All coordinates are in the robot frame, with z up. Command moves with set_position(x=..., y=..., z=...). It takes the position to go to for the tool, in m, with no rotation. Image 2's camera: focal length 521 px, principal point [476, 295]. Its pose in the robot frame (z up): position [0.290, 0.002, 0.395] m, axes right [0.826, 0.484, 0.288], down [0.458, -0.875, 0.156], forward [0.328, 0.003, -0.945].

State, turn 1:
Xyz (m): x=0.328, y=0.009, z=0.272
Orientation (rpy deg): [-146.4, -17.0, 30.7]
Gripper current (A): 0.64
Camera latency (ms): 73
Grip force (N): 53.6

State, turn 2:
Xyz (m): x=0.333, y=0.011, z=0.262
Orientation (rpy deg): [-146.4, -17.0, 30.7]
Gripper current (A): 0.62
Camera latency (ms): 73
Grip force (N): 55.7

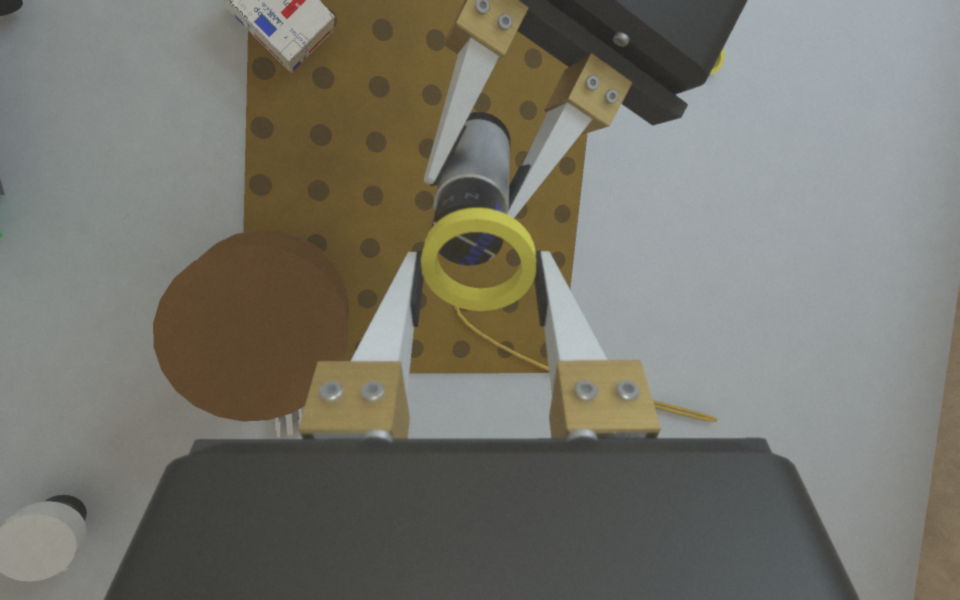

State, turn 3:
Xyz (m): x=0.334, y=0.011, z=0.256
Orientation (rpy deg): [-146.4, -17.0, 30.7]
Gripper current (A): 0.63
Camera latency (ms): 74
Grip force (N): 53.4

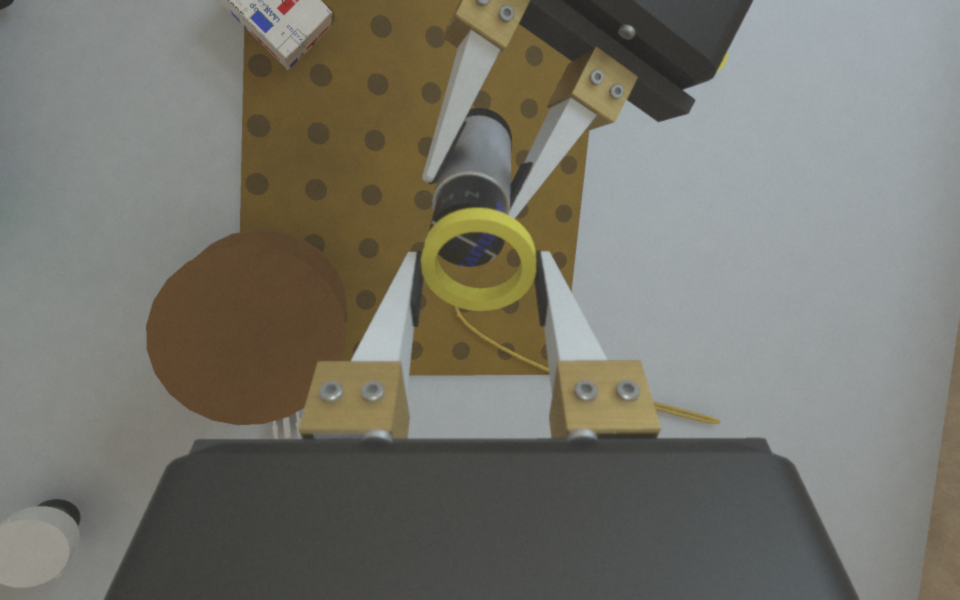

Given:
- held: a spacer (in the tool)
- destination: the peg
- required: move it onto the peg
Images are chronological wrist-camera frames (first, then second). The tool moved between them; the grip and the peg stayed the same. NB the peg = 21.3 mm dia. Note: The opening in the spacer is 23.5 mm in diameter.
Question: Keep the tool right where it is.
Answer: set_position(x=0.334, y=0.011, z=0.256)

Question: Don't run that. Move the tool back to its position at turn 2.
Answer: set_position(x=0.333, y=0.011, z=0.262)
